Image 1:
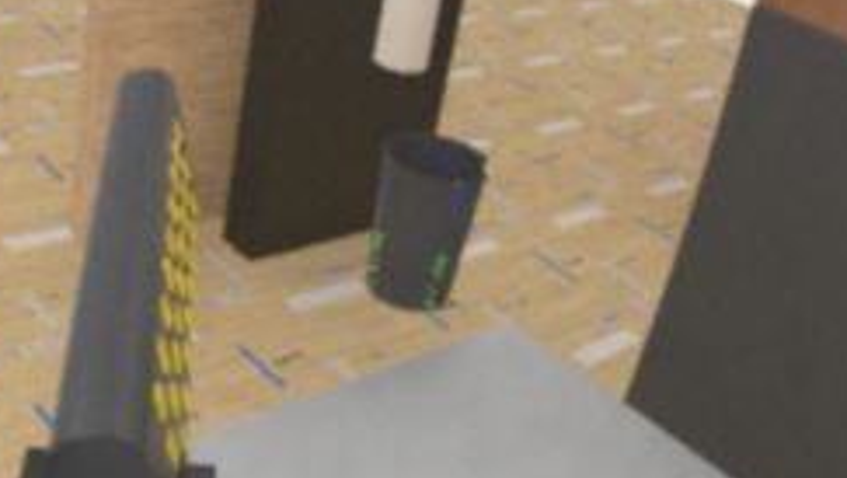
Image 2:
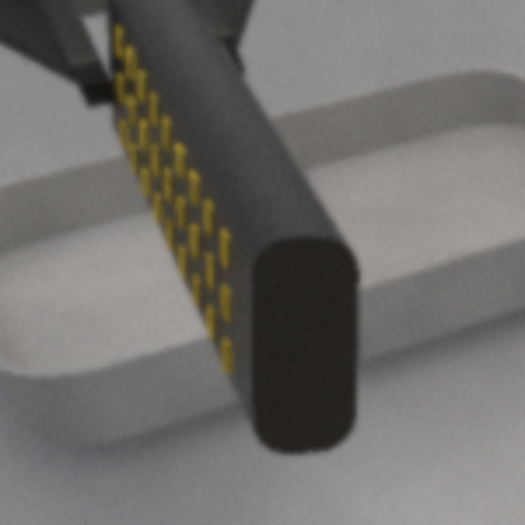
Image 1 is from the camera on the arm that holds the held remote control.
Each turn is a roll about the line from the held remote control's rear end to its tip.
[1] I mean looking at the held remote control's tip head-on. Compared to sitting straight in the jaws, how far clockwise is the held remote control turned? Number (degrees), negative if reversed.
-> 16.5
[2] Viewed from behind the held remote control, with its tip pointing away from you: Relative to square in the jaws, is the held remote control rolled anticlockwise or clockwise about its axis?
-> anticlockwise
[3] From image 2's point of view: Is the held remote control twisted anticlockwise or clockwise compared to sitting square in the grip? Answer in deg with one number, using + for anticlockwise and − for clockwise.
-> -16.5
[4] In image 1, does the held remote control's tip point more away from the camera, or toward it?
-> away
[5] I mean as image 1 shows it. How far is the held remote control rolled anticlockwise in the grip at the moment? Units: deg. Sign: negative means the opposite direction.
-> 16.5
